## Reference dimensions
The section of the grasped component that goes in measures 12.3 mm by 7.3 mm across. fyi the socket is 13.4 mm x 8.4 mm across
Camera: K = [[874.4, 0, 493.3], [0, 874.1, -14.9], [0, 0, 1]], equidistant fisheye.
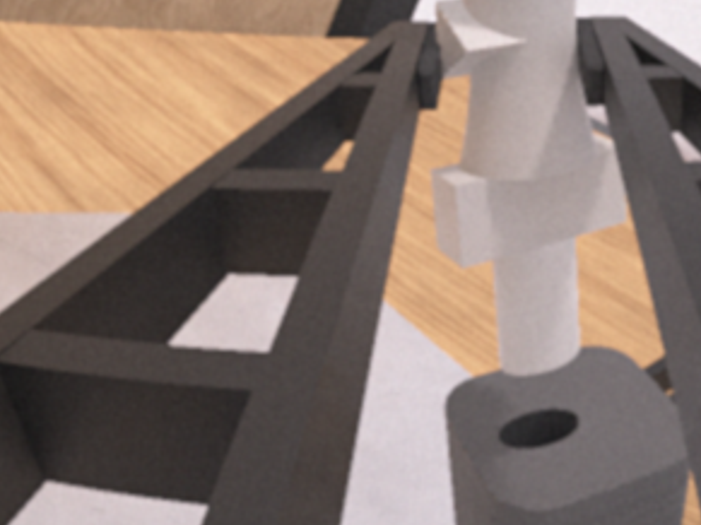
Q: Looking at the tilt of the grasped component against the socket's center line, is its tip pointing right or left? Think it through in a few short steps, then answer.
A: Tip at (540, 359)
50 mm back along its center line: (520, 9)
If it were straight, that would be at (536, 21)
The difference has a component of 15.5 px left
At about 8.25 px/mm, that's 15.5 / 8.25 = 1.9 mm
Its tail end leans asin(1.9 / 50) = 2° that way, so its tip points right
Answer: Right
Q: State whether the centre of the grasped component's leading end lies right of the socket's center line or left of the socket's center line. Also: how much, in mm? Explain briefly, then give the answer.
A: Tip at (540, 359), socket at (539, 428)
Gap along the axis ≈ 17.7 mm
Pushed straight in, it lands at (540, 445)
Its miss has a component of 1.1 px right
Scale that way ≈ 6.53 px/mm
Offset = 1.1 / 6.53 = 0.2 mm
Answer: Right, 0.2 mm
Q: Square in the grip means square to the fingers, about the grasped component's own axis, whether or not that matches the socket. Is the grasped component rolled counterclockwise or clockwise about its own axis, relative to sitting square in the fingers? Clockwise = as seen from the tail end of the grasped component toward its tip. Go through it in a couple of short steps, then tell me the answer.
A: Across its tip, its midline runs from (504, 371) to (574, 347)
Square in the fingers, that would run from (499, 361) to (580, 356)
So it's rolled about 29° counterclockwise
Answer: Counterclockwise
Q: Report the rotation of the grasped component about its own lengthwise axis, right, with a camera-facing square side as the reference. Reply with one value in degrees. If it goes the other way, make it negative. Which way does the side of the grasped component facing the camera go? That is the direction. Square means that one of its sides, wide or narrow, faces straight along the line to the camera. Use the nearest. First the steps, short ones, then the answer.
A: Across its tip, its midline runs from (504, 371) to (574, 347)
Square to the camera, that would run from (499, 361) to (580, 356)
So it's rolled about 29° right
Answer: 29
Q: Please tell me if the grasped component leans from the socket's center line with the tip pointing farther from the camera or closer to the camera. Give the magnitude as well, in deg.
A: Closer, 8°
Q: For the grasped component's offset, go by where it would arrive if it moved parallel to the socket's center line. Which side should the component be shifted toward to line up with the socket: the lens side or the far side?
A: the far side
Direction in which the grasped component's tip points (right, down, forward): [0.06, 0.99, 0.12]
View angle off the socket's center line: 46°
